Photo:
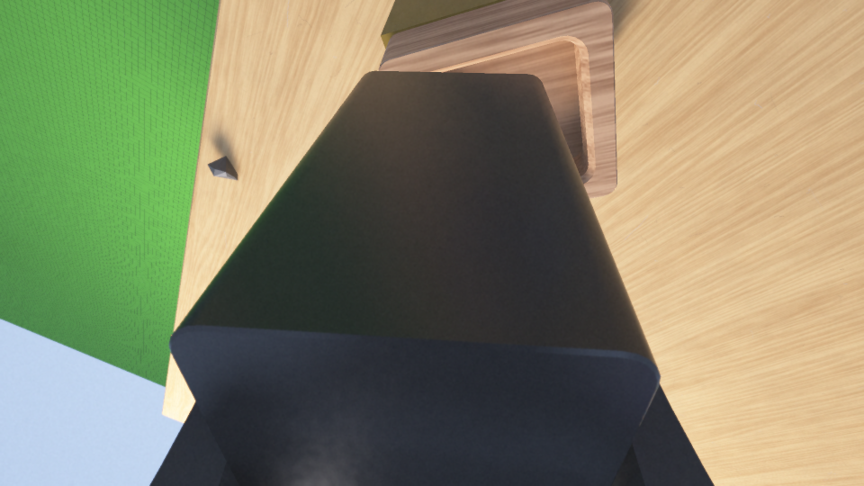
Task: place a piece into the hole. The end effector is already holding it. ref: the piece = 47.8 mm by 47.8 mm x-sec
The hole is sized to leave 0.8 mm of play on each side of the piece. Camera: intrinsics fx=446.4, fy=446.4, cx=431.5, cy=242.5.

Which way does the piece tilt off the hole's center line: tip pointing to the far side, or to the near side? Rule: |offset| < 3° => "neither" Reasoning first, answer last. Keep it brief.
Tip at [448, 158]
50 mm back along its center line: [435, 269]
If it were straight, that would be at [437, 297]
The difference has a component of 25.8 px to the near side
At about 3.25 px/mm, that's 25.8 / 3.25 = 7.9 mm
Its rear end leans asin(7.9 / 50) = 9° that way, so its tip points to the far side
So: Far side

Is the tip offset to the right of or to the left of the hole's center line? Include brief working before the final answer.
Tip at [448, 158], hole at [506, 134]
Gap along the axis ≈ 22.5 mm
Pushed straight in, it lands at [452, 118]
Its miss has a component of 54.6 px left
Scale that way ≈ 3.11 px/mm
Offset = 54.6 / 3.11 = 17.6 mm
So: Left

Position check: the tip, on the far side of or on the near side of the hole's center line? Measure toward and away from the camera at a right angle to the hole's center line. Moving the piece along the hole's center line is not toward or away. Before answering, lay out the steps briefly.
Tip at [448, 158], hole at [506, 134]
Gap along the axis ≈ 22.5 mm
Pushed straight in, it lands at [452, 118]
Its miss has a component of 17.8 px to the near side
Scale that way ≈ 2.76 px/mm
Offset = 17.8 / 2.76 = 6.4 mm
So: Near side

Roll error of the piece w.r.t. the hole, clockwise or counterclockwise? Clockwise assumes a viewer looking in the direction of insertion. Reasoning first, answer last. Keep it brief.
Across its tip, its midline runs from [365, 156] to [533, 161]
Matched to the hole, that would run from [371, 177] to [533, 139]
So it's rolled about 16° clockwise
So: Clockwise

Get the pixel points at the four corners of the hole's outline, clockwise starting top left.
[410, 83], [579, 38], [590, 179], [453, 205]

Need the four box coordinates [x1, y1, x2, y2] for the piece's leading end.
[357, 70, 546, 232]

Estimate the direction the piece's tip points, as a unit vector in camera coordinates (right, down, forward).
[0.08, -0.58, 0.81]

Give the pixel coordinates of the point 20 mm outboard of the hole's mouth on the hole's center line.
[509, 171]
